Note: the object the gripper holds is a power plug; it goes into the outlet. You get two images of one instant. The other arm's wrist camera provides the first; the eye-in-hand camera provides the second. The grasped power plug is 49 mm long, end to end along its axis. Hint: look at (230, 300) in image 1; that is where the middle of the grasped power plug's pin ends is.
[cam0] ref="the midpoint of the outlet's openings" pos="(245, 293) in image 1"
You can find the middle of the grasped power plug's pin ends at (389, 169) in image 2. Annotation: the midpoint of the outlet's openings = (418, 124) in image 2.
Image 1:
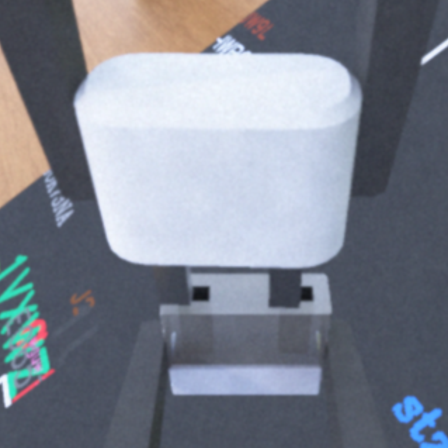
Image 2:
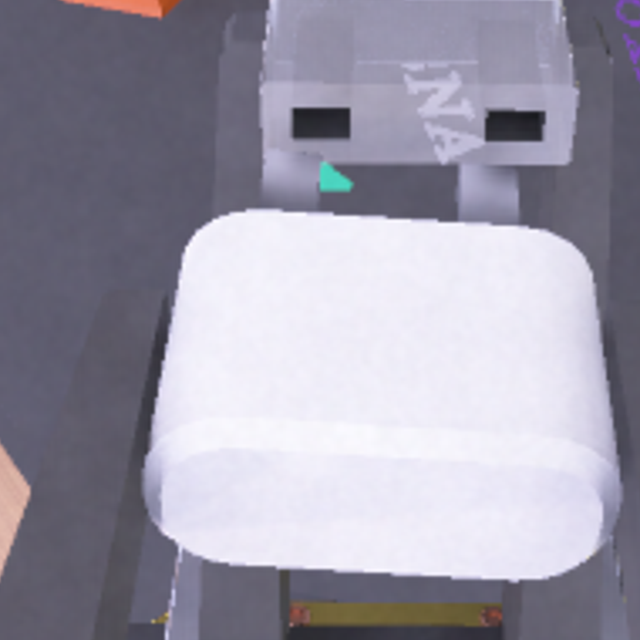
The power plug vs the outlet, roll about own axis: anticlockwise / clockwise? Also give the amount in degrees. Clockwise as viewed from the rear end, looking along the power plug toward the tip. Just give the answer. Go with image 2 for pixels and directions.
3° clockwise

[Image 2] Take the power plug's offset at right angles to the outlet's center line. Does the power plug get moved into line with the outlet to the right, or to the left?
right

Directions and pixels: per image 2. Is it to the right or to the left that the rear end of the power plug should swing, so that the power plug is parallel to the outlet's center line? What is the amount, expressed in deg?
1° right

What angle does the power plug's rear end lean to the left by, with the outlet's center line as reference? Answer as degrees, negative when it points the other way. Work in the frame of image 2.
1

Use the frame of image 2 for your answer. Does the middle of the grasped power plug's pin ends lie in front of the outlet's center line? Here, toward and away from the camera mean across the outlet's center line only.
no

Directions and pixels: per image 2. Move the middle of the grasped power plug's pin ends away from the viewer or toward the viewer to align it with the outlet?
toward

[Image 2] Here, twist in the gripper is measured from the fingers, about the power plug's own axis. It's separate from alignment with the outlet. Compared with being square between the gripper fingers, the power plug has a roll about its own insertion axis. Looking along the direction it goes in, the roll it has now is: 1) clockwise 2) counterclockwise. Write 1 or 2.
1

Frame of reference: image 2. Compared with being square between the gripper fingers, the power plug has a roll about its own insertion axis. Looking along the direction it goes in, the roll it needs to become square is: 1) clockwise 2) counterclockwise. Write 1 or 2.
2

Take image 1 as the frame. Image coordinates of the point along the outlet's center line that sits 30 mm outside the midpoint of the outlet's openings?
(245, 181)

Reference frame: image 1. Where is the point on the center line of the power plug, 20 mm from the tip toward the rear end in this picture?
(226, 227)

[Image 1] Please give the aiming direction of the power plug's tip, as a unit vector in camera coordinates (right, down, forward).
[0.02, 0.70, 0.72]

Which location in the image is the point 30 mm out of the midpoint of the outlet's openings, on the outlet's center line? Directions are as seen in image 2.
(424, 310)

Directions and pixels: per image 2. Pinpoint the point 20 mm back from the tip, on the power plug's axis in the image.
(386, 289)

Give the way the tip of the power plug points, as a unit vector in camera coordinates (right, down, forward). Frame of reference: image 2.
[0.02, -0.62, 0.78]

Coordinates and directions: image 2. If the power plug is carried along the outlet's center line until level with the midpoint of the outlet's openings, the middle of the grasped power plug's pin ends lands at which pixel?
(389, 154)

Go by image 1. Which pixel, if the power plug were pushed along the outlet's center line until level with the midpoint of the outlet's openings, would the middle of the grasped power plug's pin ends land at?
(230, 309)

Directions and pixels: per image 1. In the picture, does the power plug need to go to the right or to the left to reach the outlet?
It needs to go to the right.
